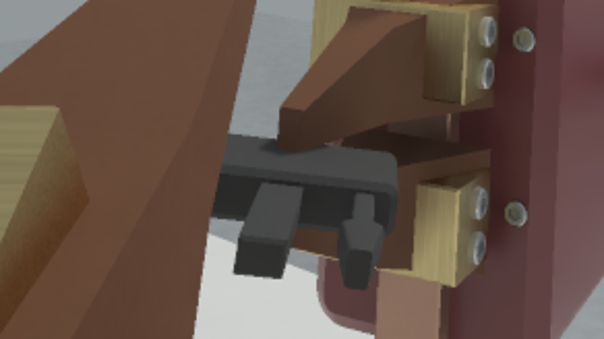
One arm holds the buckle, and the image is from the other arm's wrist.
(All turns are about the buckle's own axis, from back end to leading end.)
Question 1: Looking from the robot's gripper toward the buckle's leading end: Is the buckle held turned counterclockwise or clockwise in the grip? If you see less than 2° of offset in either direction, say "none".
counterclockwise
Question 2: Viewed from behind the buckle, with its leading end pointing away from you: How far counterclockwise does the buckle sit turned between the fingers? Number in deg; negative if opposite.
5
